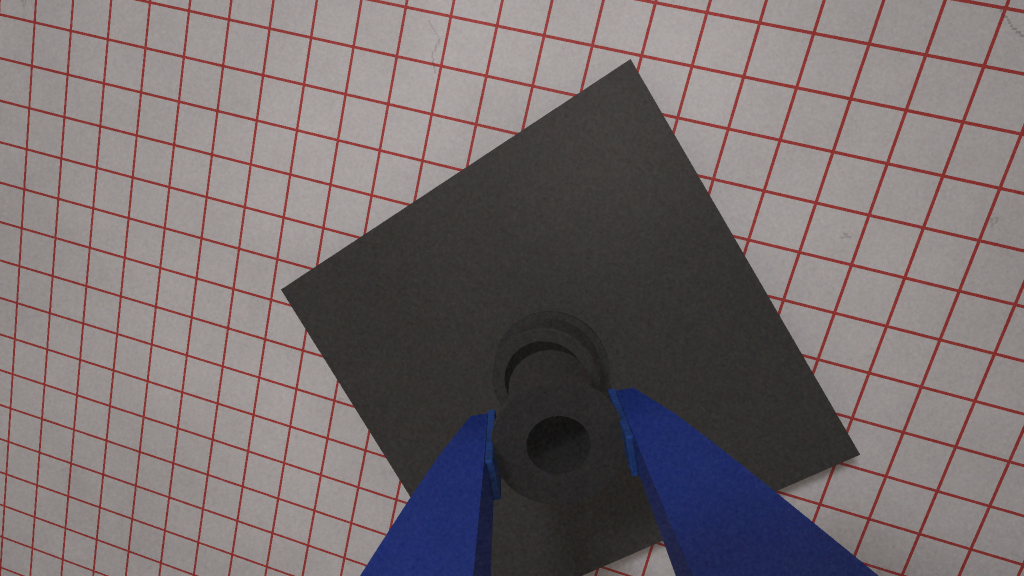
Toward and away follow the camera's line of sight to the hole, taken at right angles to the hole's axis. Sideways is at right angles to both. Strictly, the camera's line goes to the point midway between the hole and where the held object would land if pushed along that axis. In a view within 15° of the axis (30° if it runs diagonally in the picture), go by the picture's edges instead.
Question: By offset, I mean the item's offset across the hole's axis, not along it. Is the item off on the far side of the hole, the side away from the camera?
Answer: No

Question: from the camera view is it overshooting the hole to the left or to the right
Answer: to the right

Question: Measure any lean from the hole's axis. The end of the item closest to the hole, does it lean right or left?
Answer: It leans left.

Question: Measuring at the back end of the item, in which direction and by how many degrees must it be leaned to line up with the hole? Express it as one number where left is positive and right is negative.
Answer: +12°

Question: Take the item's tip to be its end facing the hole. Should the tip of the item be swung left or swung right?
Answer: It should be swung right.
